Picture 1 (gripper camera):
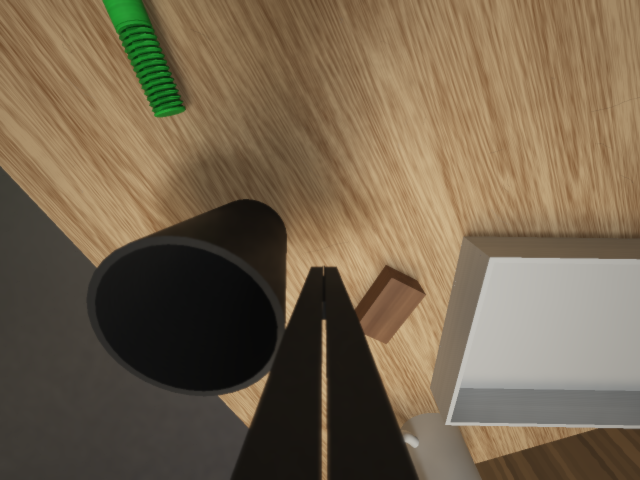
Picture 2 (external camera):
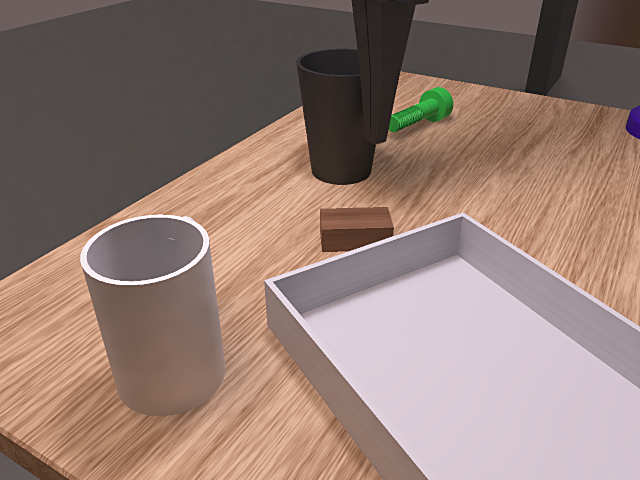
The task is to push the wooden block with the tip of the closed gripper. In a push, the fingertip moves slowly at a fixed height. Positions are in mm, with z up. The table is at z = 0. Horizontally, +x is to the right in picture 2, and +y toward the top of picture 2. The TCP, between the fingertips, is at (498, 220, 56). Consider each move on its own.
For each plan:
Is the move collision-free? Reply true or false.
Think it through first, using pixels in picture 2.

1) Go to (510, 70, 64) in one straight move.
Path of the gripper's tip: (375, 141) to (412, 221)
Height above the table: 56 mm to 64 mm
Nothing is in the way.
Answer: true

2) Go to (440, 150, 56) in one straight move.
Path of the gripper's tip: (375, 141) to (309, 177)
Height above the table: 56 mm to 56 mm
Nothing is in the way.
Answer: true

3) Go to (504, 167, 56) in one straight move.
Path of the gripper's tip: (375, 141) to (388, 168)
Height above the table: 56 mm to 56 mm
Nothing is in the way.
Answer: true
